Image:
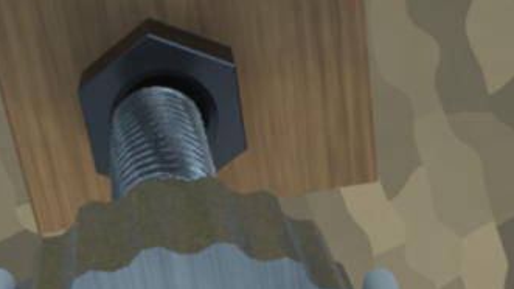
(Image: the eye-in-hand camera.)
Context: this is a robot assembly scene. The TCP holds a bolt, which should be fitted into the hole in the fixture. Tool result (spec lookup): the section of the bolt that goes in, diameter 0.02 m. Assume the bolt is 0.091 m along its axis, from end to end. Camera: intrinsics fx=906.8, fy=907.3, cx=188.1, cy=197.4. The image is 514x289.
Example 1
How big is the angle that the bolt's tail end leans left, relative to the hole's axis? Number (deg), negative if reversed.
-3

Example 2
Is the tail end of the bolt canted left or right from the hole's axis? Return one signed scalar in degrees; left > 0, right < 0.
-3

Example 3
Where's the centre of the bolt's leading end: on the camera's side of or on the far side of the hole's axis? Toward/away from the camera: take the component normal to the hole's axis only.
Camera's side

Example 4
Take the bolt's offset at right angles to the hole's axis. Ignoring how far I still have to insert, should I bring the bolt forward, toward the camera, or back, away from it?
I should bring it back.
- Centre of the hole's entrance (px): (164, 121)
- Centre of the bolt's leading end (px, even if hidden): (156, 128)
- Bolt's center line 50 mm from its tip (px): (171, 246)
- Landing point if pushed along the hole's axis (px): (156, 98)
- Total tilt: 3°
